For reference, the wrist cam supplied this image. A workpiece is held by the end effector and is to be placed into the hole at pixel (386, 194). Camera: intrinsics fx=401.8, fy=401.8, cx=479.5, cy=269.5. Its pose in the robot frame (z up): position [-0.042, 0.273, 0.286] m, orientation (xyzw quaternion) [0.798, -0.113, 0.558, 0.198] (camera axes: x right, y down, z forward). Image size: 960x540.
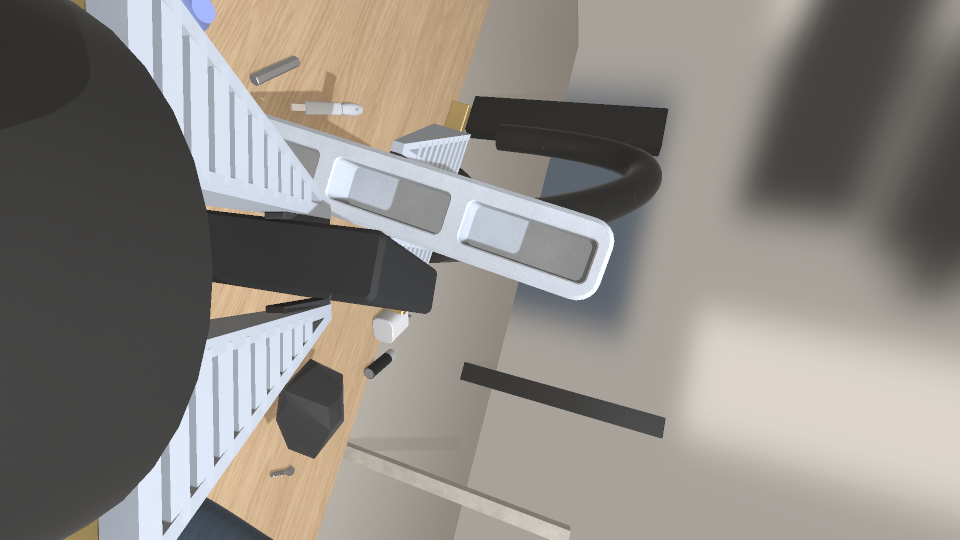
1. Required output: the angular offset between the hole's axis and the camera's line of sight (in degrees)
25

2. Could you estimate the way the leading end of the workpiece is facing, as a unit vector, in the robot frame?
[0.81, -0.56, -0.17]

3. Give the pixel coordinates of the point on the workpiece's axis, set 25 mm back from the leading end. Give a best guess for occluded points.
(335, 272)

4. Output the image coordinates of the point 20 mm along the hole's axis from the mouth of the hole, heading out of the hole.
(363, 186)

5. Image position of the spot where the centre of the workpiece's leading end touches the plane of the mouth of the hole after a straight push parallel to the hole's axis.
(386, 280)

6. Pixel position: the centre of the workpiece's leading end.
(367, 282)

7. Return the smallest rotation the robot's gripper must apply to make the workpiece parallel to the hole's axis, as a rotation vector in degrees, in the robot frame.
[1, -2, 11]

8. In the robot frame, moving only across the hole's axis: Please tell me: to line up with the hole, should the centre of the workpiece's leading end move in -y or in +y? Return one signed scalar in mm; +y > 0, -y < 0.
31

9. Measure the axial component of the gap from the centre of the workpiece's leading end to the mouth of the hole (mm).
17

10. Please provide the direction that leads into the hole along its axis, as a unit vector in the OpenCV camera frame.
[0.17, -0.03, 0.98]

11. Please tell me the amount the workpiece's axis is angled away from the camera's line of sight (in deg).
23

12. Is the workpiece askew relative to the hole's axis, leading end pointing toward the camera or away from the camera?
Away

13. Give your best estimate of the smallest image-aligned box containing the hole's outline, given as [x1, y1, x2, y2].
[324, 156, 451, 235]

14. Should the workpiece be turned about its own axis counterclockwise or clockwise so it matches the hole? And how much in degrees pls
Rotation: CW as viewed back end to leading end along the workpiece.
12° clockwise

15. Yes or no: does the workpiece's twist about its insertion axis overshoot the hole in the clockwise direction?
No

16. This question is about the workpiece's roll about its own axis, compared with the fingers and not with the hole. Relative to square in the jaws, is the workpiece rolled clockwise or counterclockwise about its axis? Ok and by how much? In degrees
7° clockwise

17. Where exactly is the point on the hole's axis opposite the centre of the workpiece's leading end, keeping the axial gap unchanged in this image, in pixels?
(367, 187)

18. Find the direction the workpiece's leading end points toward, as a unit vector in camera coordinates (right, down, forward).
[0.10, 0.15, 0.98]

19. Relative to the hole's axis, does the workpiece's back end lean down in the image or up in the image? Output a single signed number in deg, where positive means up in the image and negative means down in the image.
11

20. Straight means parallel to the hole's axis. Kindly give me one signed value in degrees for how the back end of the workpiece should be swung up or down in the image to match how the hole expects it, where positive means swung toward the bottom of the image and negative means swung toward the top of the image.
+11°

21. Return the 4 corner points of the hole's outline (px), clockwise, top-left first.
(336, 156), (451, 193), (438, 235), (324, 196)

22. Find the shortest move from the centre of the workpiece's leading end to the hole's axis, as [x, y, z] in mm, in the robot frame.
[12.6, 30.6, -5.9]

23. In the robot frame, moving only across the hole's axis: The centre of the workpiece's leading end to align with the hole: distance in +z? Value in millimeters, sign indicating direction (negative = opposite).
-6
